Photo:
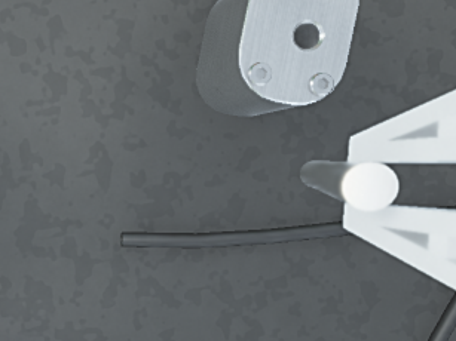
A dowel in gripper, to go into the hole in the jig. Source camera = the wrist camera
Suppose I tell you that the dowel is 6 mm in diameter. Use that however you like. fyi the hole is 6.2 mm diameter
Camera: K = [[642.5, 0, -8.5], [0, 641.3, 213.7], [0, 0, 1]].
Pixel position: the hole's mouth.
(308,35)

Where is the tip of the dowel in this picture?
(314,173)

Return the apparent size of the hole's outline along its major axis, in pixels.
27

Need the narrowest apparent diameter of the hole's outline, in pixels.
26

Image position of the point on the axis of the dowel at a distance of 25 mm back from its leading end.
(326,176)

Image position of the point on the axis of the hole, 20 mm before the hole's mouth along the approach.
(353,15)

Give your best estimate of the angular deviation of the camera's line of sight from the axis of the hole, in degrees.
26

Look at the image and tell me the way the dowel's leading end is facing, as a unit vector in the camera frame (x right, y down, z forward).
[0.37, -0.08, 0.93]

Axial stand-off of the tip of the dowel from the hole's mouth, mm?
5.5 mm

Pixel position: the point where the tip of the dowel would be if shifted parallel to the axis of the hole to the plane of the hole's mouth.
(303,173)

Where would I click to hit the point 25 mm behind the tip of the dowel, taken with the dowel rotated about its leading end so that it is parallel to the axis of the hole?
(375,174)

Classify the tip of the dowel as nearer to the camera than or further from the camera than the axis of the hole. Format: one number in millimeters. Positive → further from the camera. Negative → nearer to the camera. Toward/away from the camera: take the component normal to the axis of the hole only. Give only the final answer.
-7.1

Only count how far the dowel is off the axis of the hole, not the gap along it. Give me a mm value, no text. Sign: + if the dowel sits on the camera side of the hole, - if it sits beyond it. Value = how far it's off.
7.1

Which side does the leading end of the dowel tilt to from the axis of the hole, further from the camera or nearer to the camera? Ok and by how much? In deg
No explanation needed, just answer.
20° further

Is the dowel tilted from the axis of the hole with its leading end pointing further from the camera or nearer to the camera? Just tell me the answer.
Further
